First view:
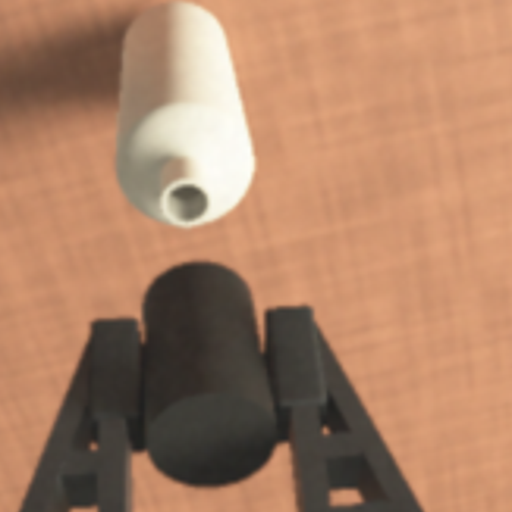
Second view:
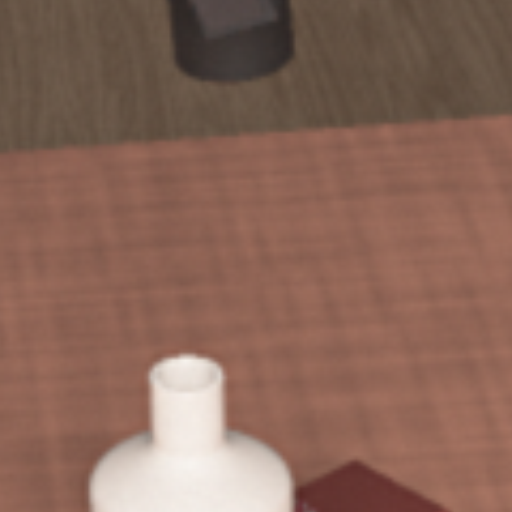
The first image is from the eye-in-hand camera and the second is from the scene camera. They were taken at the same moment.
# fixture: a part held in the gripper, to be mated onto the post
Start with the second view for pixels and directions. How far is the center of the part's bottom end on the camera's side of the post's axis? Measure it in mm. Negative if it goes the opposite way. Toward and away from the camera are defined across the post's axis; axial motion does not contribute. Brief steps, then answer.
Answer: The second view: leading end at [234, 56], post at [186, 374]
The first view: leading end at [197, 306], post at [187, 203]
Let g be the gap along the axis, d the offset away from the second view's camera, and s the offset to the right in the second view
s ≈ 8.4 mm
In the second view it looks 44.4 mm out along the axis: 0.86 g + 0.51 d = 44.4
In the first view it looks 0.4 mm across the axis (right is positive): -1.0 d - 0.09 s = 0.4
Solving: g = 52.3 mm, d = -1.2 mm
Final answer: 1.2
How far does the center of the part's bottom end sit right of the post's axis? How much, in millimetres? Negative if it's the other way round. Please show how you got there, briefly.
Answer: Leading end at [234, 56], post at [186, 374]
Gap along the axis ≈ 52.3 mm
Pushed straight on, it lands at [244, 376]
Its miss has a component of 57.5 px right
Scale that way ≈ 6.85 px/mm
Offset = 57.5 / 6.85 = 8.4 mm
Final answer: 8.4
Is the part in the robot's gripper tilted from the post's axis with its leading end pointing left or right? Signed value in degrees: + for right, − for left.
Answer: 4
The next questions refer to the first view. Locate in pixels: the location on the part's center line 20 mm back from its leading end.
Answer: [206, 391]
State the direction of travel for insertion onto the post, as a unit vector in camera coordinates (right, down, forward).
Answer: [-0.05, -0.56, 0.82]
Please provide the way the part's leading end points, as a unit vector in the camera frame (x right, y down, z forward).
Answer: [-0.06, -0.61, 0.79]
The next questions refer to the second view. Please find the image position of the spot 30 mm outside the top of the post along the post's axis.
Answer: [179, 194]
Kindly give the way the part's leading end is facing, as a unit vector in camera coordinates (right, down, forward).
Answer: [0.15, 0.90, 0.42]
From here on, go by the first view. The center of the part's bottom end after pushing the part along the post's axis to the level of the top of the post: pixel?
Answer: [185, 165]
